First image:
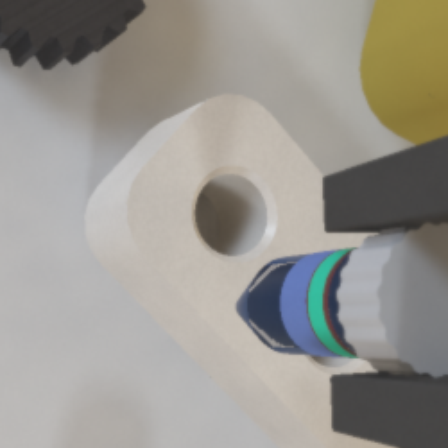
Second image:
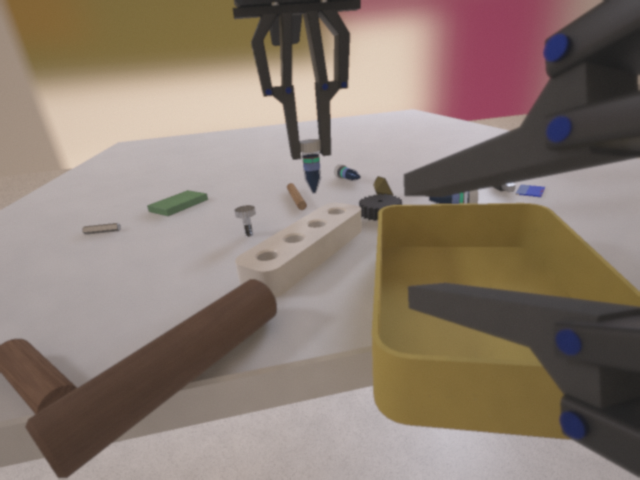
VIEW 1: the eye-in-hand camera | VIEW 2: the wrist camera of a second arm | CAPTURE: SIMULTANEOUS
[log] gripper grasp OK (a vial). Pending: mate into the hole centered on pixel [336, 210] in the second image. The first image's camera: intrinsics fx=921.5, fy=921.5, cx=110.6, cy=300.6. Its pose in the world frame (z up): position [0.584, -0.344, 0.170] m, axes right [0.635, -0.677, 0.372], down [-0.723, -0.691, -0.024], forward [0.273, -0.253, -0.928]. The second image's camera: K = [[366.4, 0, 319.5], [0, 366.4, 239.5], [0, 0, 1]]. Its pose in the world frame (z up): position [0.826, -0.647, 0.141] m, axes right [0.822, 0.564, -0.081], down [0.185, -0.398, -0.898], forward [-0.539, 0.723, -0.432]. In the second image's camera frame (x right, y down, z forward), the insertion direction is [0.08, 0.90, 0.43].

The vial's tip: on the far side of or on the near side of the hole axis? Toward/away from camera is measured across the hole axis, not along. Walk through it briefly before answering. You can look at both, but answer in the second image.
The second image: tip at (314, 193), hole at (336, 210)
The first image: tip at (245, 306), hole at (235, 214)
Let g be the gap along the axis, d the offset away from the second image's camera, and s the offset to the right in the second image
s ≈ -18.3 mm
In the second image it looks 16.8 mm out along the axis: 0.93 g + 0.36 d + 0.01 s = 16.8
In the first image it looks -1.6 mm out along the axis: 0.5 g - 0.8 d + 0.32 s = -1.6
Solving: g = 16.4 mm, d = 4.9 mm
Answer: Far side
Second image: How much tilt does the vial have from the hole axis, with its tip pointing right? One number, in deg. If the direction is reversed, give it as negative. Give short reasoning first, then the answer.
Tip at (314, 193)
30 mm back along its center line: (311, 159)
If it were straight, that would be at (311, 159)
The difference has a component of 0.0 px left
At about 1.17 px/mm, that's 0.0 / 1.17 = 0.0 mm
Its rear end leans asin(0.0 / 30) = 0° that way
Answer: 0
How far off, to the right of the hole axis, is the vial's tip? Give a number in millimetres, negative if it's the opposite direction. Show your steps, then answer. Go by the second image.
Tip at (314, 193), hole at (336, 210)
Gap along the axis ≈ 16.4 mm
Pushed straight in, it lands at (315, 210)
Its miss has a component of 20.3 px left
Scale that way ≈ 1.11 px/mm
Offset = 20.3 / 1.11 = 18.3 mm
Answer: -18.3
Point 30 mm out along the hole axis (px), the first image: (332, 192)
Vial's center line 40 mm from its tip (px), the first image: (408, 301)
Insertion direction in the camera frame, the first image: [-0.37, 0.02, 0.93]
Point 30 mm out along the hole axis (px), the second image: (334, 178)
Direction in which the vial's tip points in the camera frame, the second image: [0.08, 0.90, 0.43]
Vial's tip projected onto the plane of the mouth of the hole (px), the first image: (199, 308)
